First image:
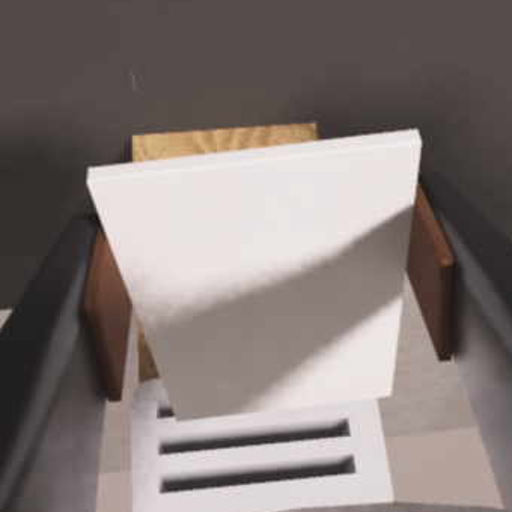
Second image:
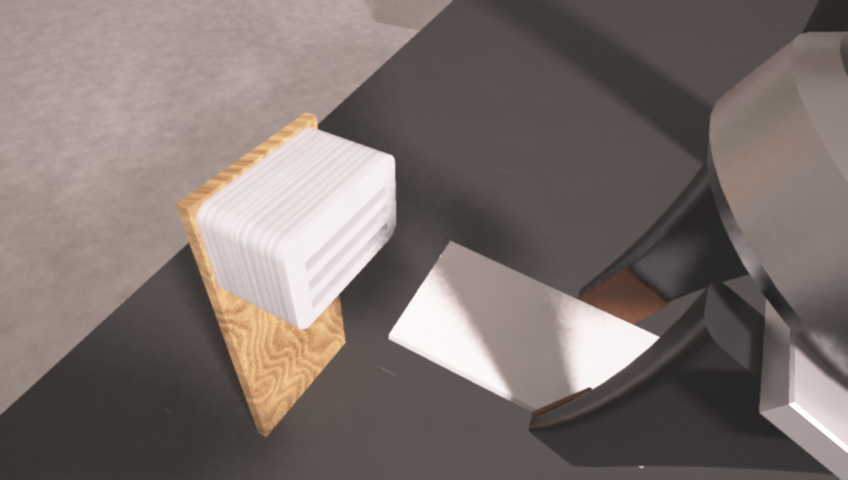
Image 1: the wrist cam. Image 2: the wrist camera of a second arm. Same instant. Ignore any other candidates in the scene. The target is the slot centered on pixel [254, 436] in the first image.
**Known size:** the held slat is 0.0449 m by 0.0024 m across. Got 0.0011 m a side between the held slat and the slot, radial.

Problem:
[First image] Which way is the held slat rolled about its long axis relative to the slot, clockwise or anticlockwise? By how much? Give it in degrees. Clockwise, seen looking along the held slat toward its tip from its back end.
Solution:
0°

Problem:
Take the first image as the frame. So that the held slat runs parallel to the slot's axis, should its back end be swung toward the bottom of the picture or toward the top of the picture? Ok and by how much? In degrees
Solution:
8° down

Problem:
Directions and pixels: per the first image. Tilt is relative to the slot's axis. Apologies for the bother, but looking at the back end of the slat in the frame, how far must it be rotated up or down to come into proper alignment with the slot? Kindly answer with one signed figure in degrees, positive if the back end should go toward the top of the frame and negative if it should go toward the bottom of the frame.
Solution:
-8°

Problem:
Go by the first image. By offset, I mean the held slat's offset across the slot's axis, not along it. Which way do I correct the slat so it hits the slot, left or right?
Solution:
left

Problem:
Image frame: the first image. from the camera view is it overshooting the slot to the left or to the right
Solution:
to the right

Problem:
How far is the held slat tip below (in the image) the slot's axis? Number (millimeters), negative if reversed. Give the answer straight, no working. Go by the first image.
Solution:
1

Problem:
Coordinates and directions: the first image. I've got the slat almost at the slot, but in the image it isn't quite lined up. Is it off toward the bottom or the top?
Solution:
bottom
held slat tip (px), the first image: (283, 403)
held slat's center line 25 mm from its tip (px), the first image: (276, 346)
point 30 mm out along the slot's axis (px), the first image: (255, 401)
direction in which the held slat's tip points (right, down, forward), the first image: [0.06, 0.61, 0.79]
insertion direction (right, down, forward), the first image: [-0.03, 0.49, 0.87]
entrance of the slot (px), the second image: (350, 244)
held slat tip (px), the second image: (421, 285)
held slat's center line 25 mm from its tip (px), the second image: (492, 320)
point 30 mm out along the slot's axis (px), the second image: (424, 276)
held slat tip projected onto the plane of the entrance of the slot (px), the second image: (340, 250)
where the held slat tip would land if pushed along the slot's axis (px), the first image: (278, 441)

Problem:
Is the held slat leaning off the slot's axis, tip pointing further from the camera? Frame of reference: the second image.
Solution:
no

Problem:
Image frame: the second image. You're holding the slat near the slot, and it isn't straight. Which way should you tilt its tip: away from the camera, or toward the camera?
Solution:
away
